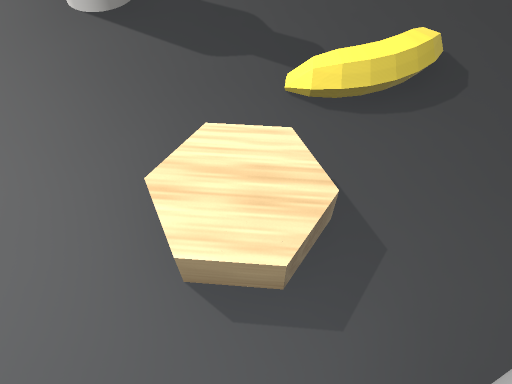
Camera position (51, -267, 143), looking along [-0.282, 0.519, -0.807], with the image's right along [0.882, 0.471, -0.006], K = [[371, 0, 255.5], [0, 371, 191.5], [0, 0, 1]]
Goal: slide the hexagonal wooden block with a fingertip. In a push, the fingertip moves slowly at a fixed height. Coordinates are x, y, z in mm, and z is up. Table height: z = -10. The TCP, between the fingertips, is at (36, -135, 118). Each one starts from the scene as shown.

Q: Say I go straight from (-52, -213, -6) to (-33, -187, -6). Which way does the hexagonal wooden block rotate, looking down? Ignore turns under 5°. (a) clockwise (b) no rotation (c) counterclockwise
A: a

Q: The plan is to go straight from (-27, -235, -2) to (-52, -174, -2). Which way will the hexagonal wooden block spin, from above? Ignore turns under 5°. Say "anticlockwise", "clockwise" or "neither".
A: clockwise
